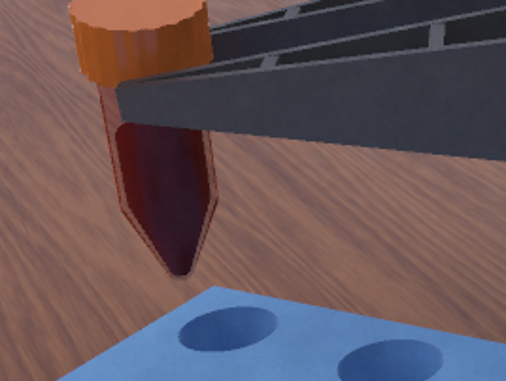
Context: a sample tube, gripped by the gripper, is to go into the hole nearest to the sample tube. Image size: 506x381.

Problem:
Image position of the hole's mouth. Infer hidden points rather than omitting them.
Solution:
(228, 328)
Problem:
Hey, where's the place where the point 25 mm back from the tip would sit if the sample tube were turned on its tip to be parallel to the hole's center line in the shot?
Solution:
(154, 154)
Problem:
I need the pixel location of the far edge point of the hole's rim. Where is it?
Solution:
(223, 308)
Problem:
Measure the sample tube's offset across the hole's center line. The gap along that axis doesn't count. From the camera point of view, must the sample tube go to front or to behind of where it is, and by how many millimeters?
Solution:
To front, 5.1 mm
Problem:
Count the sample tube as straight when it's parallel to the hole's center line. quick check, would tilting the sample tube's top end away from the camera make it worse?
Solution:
no
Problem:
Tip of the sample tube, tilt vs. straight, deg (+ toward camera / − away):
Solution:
-11°
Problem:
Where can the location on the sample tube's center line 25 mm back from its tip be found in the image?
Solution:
(163, 163)
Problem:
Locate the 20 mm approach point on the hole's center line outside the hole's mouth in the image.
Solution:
(209, 237)
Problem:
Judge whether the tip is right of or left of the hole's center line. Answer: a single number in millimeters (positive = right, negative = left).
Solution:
-6.9
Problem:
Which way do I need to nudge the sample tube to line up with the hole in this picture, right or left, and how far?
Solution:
Right, 6.9 mm
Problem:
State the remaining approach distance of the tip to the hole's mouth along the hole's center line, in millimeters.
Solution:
11.4 mm
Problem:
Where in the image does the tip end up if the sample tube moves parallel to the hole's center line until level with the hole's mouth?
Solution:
(192, 324)
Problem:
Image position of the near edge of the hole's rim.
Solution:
(233, 349)
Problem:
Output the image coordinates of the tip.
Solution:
(181, 273)
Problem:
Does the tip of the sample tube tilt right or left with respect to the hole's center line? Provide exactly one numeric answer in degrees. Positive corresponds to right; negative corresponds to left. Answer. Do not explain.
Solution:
-3
